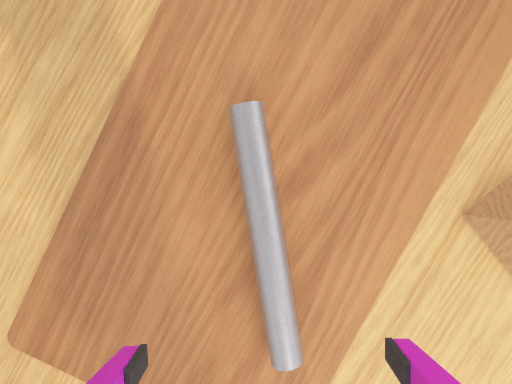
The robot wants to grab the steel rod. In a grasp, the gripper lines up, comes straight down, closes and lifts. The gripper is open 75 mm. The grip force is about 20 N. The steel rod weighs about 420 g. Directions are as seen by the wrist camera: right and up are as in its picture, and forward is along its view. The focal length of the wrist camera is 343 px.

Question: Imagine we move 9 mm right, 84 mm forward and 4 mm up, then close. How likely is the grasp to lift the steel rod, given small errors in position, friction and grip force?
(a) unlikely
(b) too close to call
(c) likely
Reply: a

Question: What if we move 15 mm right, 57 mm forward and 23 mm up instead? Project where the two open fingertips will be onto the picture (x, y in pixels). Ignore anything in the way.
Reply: [216, 251] and [371, 247]

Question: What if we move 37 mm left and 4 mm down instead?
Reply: [32, 366] and [267, 359]

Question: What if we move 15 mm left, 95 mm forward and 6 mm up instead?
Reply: [173, 269] and [299, 265]

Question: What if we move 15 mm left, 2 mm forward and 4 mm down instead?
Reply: [102, 362] and [334, 356]
